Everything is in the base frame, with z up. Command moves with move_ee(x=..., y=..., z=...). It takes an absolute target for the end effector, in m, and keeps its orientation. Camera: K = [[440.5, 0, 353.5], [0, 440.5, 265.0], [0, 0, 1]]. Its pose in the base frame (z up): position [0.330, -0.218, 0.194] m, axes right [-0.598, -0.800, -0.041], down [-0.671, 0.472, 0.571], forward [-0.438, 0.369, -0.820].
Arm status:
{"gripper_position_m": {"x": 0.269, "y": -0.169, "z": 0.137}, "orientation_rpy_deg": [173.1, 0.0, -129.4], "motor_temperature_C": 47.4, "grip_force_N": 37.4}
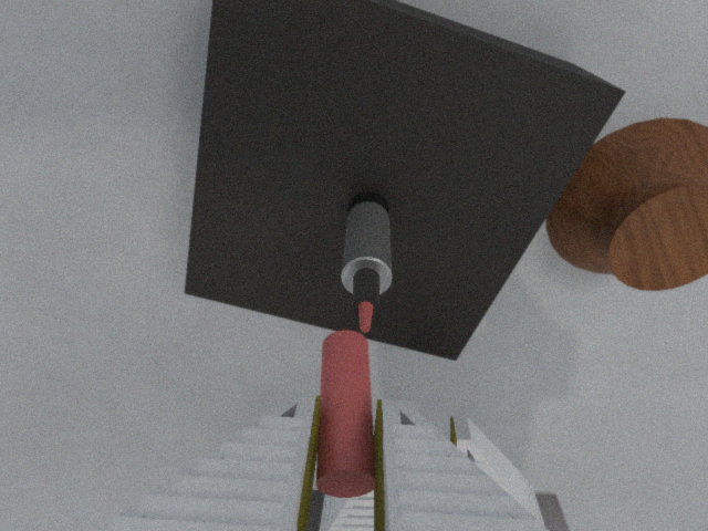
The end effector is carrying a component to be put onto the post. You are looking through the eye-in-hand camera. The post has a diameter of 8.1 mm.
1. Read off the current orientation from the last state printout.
[173.1, 0.0, -129.4]
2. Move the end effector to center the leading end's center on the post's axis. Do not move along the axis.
move_ee(x=0.266, y=-0.172, z=0.137)
